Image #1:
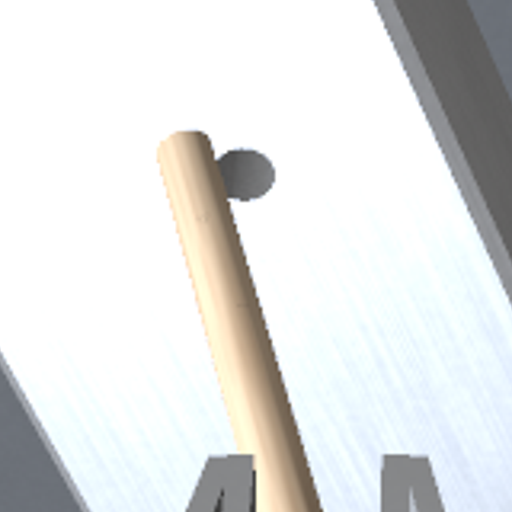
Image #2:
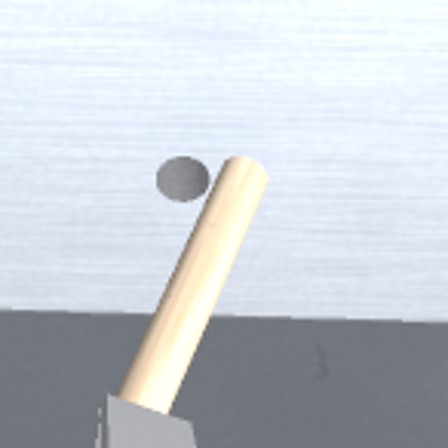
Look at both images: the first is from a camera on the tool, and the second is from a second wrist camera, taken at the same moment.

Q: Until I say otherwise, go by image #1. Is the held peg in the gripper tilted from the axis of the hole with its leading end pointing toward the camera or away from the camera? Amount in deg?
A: 11° toward
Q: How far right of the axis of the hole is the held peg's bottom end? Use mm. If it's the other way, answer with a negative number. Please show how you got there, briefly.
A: Leading end at (183, 149), hole at (243, 174)
Gap along the axis ≈ 2.5 mm
Pushed straight in, it lands at (186, 129)
Its miss has a component of 62.6 px left
Scale that way ≈ 13.92 px/mm
Offset = 62.6 / 13.92 = 4.5 mm
=> -4.5
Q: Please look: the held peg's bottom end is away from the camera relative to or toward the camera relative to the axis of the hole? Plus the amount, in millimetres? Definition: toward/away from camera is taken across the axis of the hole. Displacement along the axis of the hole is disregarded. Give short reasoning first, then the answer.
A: Image #1: leading end at (183, 149), hole at (243, 174)
Image #2: leading end at (244, 174), hole at (182, 179)
Let g be the gap along the axis, d the offset away from image #1's camera, and s the offset to the right in image #1
s ≈ -4.5 mm
In image #1 it looks -1.4 mm out along the axis: 0.57 g + 0.82 d + 0.02 s = -1.4
In image #2 it looks -0.4 mm out along the axis: 0.56 g - 0.42 d + 0.72 s = -0.4
Solving: g = 2.5 mm, d = -3.4 mm
=> 3.4 mm toward
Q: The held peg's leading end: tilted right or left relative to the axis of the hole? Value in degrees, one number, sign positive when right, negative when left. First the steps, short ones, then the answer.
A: Leading end at (183, 149)
30 mm back along its center line: (284, 497)
If it were straight, that would be at (143, 432)
The difference has a component of 148.7 px right
At about 16.32 px/mm, that's 148.7 / 16.32 = 9.1 mm
Its back end leans asin(9.1 / 30) = 18° that way, so its leading end points left
=> -18
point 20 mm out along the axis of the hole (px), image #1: (225, 351)
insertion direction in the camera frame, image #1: [0.00, -0.42, 0.91]
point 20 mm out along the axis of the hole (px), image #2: (181, 328)
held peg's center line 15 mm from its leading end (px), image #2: (187, 303)
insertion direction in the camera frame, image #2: [0.00, -0.42, 0.91]
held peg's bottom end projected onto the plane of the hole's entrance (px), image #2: (244, 157)
